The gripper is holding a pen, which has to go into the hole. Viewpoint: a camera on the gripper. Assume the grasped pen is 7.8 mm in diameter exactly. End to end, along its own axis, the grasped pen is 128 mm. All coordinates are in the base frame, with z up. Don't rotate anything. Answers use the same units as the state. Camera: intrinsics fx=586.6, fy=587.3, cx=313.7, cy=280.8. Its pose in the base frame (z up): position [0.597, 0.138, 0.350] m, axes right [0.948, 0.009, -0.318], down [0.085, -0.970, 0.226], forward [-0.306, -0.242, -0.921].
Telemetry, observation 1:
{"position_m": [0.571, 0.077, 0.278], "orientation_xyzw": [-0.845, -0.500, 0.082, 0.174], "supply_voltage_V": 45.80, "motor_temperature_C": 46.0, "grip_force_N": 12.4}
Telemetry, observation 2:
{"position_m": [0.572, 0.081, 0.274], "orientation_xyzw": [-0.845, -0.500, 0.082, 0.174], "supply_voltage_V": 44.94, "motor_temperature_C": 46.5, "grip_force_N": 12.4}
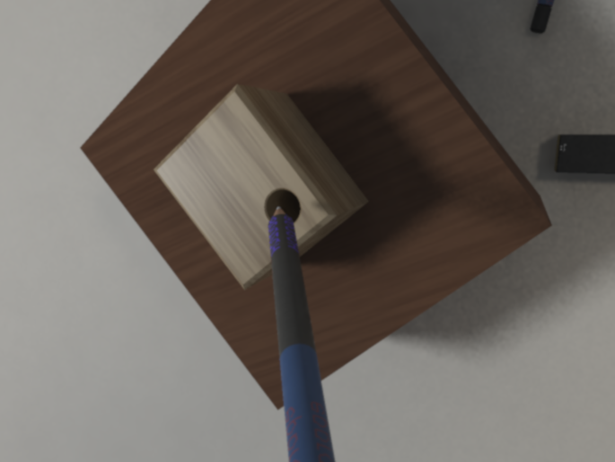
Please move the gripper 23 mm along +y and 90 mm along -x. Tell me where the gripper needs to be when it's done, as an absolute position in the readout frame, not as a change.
[0.482, 0.104, 0.274]

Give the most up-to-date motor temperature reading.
46.5 C

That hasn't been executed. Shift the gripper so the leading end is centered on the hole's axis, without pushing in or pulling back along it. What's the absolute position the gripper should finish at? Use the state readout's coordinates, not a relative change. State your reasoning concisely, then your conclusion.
Now at [0.572, 0.081, 0.274]
Move by [-0.003, -0.001, 0.000]
x: 0.572 - 0.003 = 0.569
y: 0.081 - 0.001 = 0.080
z: 0.274 + 0.000 = 0.274
Answer: [0.569, 0.080, 0.274]
